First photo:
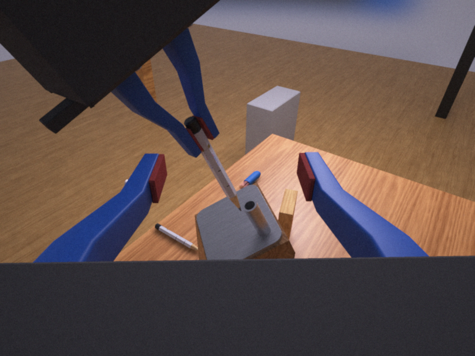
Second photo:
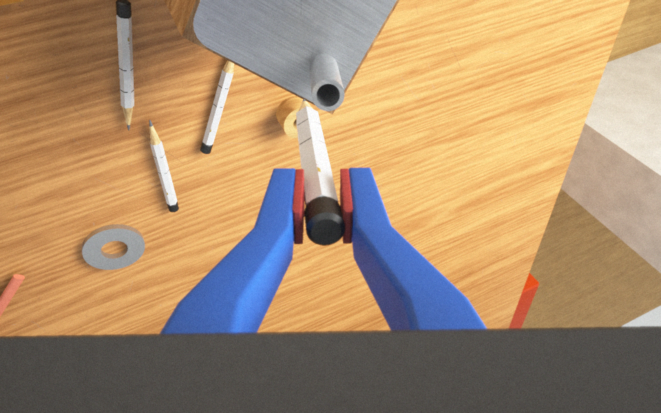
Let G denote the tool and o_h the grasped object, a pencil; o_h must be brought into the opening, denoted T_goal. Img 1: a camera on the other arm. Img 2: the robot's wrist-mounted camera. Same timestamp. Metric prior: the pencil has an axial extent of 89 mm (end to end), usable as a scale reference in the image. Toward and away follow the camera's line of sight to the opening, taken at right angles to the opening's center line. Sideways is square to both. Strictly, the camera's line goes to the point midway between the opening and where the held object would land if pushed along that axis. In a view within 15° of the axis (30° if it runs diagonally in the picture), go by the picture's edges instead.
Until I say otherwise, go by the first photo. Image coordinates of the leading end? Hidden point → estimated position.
(240, 210)
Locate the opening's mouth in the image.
(249, 205)
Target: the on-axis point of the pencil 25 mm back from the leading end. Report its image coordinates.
(228, 189)
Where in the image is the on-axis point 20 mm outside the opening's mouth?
(240, 189)
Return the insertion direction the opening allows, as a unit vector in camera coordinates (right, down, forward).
[0.37, 0.66, 0.65]
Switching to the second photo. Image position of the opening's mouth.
(328, 95)
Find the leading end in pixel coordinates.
(303, 100)
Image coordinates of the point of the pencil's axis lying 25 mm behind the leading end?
(307, 124)
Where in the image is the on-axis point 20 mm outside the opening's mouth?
(331, 114)
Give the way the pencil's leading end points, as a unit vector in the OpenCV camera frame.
[-0.10, -0.50, 0.86]
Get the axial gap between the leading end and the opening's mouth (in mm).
4
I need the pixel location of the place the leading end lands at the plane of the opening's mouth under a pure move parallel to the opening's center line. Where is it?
(303, 96)
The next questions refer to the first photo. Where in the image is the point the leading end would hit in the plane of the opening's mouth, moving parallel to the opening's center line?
(242, 213)
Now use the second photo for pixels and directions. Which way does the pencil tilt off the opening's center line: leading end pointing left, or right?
Left
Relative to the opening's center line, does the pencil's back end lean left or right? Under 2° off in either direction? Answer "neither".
Right
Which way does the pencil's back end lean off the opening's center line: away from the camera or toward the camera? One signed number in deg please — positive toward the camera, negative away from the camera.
+1
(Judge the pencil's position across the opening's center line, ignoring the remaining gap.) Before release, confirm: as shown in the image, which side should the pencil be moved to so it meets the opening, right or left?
Right
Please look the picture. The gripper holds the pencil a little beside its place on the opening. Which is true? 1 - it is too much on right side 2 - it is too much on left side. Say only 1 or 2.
2
